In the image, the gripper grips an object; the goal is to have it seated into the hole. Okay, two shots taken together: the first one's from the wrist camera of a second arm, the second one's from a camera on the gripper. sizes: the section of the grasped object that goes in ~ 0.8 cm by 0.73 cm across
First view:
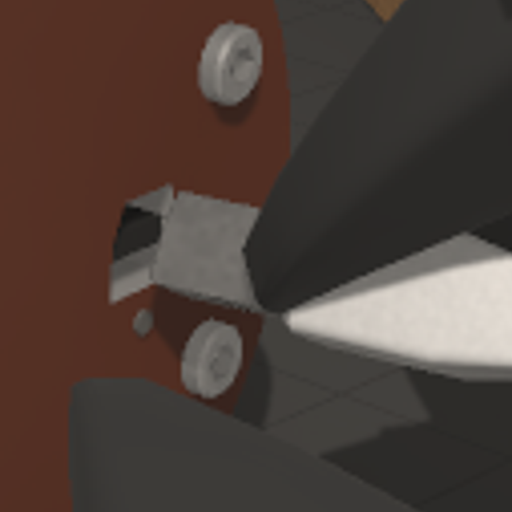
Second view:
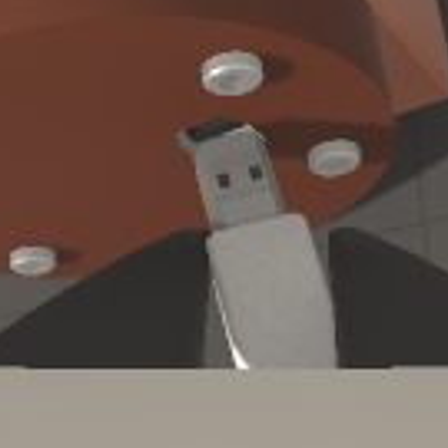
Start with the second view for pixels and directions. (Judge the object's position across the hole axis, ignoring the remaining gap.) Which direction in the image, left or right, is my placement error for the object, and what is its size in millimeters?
Right, 1.2 mm
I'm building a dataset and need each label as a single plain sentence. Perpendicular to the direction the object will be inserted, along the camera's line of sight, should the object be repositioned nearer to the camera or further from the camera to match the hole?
It should be repositioned further from the camera.
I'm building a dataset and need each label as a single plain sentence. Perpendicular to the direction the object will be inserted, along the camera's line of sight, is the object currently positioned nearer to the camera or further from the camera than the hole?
It is positioned nearer to the camera.
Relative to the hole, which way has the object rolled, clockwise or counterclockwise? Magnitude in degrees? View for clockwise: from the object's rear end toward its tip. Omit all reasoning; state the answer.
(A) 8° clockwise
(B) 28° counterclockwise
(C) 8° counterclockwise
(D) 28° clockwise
D
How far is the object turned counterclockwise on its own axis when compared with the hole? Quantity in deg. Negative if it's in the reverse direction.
-28
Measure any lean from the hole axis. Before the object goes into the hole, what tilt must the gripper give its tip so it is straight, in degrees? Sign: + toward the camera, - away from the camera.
+4°
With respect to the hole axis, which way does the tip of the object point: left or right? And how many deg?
8° left
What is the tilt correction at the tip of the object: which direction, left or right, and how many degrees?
Right, 8°
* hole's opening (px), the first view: (145, 241)
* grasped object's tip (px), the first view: (178, 243)
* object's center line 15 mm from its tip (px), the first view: (357, 283)
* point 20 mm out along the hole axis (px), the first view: (363, 308)
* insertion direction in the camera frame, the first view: [-0.74, -0.29, 0.60]
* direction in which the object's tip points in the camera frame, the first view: [-0.84, -0.23, 0.49]
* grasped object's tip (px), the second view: (228, 150)
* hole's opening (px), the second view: (216, 137)
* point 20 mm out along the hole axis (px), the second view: (235, 301)
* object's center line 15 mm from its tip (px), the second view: (262, 266)
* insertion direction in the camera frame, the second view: [-0.11, -0.92, 0.38]
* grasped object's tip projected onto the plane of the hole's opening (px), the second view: (226, 133)
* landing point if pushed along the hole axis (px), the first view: (156, 236)
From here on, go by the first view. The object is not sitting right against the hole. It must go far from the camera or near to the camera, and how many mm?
Near to the camera, by 1.2 mm.
